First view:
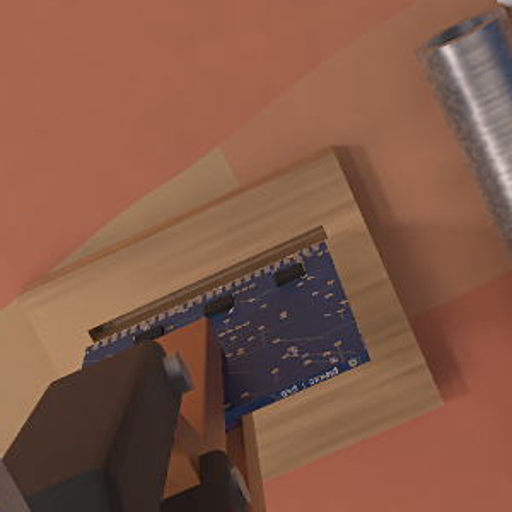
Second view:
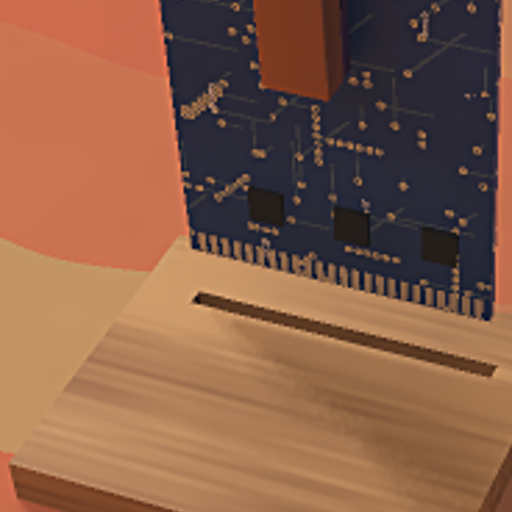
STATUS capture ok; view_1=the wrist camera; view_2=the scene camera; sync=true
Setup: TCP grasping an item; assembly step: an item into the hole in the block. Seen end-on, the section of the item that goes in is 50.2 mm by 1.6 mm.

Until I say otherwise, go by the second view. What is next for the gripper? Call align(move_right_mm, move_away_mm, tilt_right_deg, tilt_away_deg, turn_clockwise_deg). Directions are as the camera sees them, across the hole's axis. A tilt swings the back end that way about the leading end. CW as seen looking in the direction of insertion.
align(-0.2, -0.4, 0, 0, 0)
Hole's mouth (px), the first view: (206, 284)
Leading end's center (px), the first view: (205, 298)
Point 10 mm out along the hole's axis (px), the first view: (206, 299)
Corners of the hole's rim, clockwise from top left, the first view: (87, 330), (322, 224), (328, 238), (93, 343)
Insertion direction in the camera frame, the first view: [-0.02, -0.31, 0.95]
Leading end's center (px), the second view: (339, 282)
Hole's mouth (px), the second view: (341, 333)
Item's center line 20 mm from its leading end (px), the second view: (334, 178)
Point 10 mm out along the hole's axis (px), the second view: (338, 285)
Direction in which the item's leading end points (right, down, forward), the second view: [0.02, 0.67, 0.74]
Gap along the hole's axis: 10.2 mm
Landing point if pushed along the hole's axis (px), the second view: (342, 331)
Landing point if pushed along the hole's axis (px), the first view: (205, 282)
